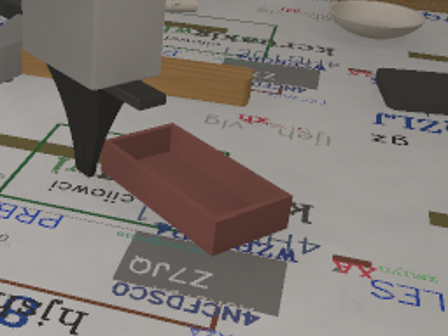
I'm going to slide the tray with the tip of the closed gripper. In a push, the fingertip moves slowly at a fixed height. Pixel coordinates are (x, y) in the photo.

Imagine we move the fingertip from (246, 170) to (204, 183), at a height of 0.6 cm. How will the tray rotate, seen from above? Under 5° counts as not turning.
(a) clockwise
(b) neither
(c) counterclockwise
b
